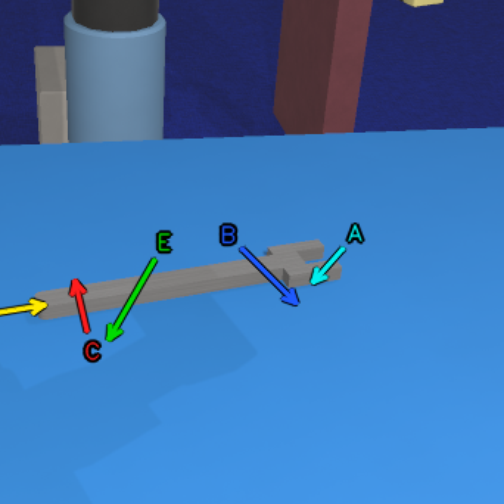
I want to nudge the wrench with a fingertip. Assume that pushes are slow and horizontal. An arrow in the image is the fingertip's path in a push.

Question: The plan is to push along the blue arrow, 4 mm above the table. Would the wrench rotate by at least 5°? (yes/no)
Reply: yes
